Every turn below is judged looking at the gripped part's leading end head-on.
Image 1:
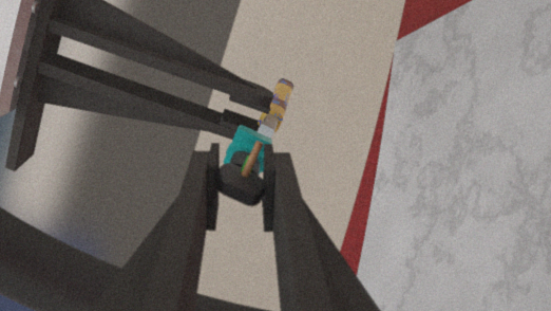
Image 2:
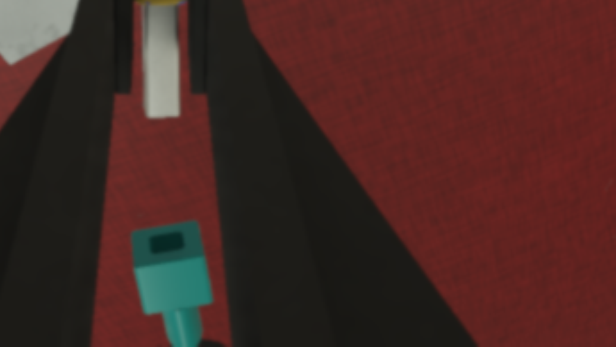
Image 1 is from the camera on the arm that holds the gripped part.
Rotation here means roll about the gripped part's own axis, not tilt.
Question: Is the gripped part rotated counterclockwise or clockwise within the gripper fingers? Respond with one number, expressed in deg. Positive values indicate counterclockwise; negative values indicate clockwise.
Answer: 23
